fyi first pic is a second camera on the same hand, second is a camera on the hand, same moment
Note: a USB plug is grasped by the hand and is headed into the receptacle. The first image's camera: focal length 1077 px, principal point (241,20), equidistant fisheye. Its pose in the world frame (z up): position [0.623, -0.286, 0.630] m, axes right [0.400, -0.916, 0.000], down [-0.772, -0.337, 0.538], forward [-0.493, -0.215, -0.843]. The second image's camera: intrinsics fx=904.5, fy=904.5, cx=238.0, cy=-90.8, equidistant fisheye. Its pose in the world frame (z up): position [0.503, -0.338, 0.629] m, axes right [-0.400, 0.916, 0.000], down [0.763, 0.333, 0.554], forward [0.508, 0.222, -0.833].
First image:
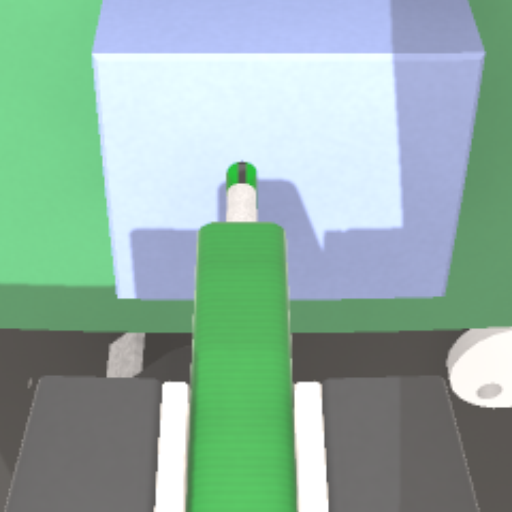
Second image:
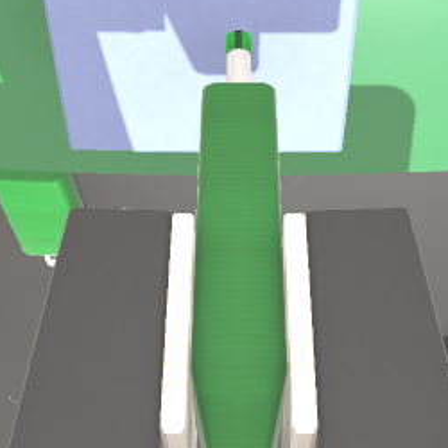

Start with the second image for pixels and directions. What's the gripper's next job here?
It's lined up and straight, so guide it straight in.
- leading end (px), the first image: (241,217)
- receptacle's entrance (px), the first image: (241,198)
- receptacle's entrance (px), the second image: (238,60)
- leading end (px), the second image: (238,76)
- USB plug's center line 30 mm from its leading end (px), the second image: (238,328)
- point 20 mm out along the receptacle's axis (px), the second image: (238,210)
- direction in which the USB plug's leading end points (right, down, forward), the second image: [0.00, -0.55, 0.83]
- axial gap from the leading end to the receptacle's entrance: 2 mm
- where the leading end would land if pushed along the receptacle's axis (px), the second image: (238,60)
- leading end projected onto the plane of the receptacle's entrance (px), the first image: (241,198)
